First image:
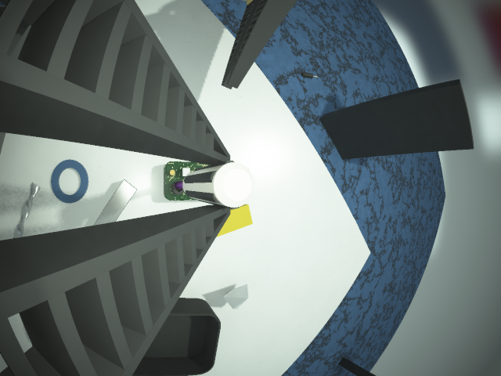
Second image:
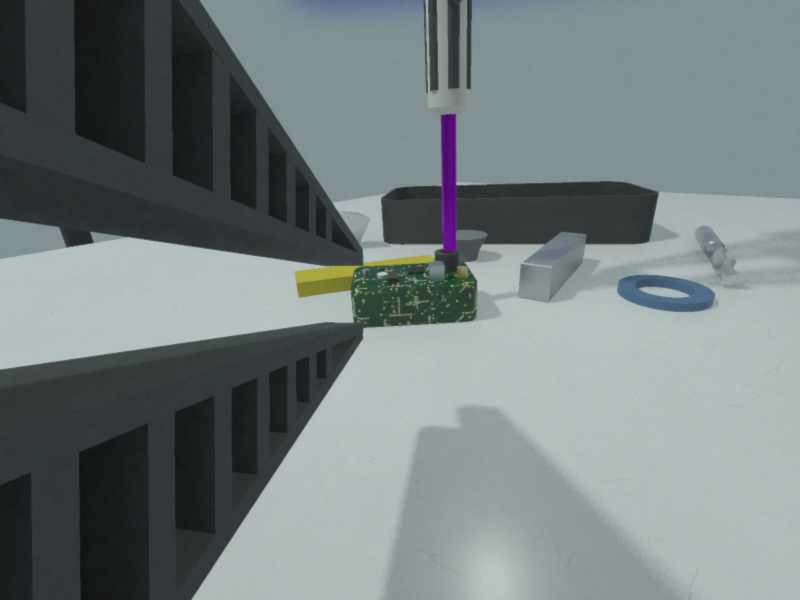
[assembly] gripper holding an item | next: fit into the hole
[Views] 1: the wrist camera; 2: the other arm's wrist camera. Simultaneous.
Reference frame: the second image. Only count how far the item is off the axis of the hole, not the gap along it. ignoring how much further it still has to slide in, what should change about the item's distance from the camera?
make it farther
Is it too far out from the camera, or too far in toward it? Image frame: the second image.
Too far in toward the camera, 3 mm.
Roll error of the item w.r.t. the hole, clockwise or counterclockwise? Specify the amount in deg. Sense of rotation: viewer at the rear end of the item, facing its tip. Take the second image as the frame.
Hard to tell from this view: probably between 11 deg clockwise and 21 deg counterclockwise. A closer look or another angle would help.
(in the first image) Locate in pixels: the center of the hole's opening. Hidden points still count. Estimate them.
(178, 188)
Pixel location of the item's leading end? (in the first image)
(178, 184)
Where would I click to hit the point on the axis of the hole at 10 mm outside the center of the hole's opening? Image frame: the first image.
(180, 188)
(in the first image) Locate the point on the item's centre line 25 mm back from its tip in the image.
(182, 184)
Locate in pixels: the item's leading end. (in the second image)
(449, 250)
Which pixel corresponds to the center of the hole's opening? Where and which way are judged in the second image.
(446, 251)
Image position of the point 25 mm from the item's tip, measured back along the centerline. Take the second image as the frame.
(449, 204)
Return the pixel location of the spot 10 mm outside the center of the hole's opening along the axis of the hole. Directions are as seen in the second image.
(446, 233)
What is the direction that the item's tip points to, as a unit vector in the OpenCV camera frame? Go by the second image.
[0.06, 0.92, 0.38]
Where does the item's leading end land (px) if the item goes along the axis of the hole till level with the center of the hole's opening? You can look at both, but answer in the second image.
(449, 252)
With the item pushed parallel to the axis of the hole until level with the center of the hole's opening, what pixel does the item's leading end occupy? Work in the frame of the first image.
(177, 184)
